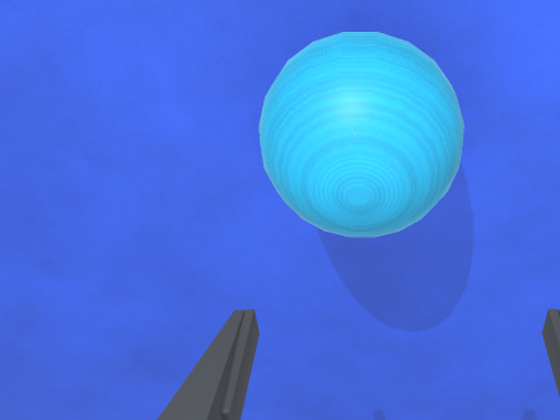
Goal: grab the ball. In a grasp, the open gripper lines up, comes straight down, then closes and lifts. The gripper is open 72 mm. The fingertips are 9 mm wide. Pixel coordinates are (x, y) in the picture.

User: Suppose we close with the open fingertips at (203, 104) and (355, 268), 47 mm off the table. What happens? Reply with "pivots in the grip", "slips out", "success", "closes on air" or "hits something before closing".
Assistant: slips out
